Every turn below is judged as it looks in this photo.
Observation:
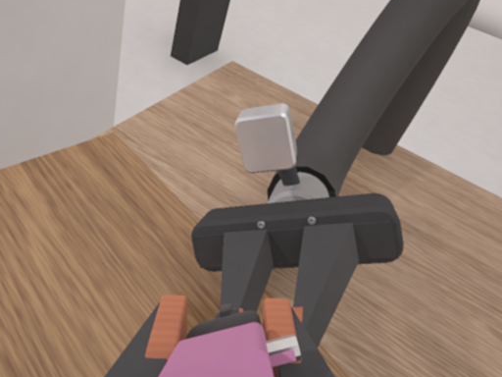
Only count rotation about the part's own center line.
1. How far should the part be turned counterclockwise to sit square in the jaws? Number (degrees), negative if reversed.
-15
